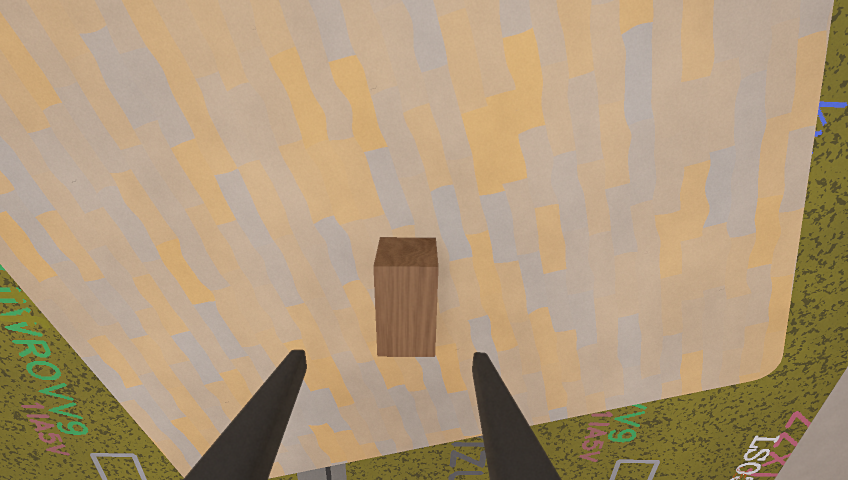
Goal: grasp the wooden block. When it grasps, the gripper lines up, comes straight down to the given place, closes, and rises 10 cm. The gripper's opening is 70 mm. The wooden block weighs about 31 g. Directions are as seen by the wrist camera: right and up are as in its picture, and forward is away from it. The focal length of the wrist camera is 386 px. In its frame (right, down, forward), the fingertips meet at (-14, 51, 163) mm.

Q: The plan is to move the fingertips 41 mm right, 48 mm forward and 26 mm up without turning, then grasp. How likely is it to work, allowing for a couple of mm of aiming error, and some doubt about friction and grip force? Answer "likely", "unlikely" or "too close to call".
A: unlikely

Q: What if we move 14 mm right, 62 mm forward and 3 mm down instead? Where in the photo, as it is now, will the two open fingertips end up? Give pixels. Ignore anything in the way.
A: (363, 331) and (483, 333)

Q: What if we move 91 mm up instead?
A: (306, 142) and (472, 147)
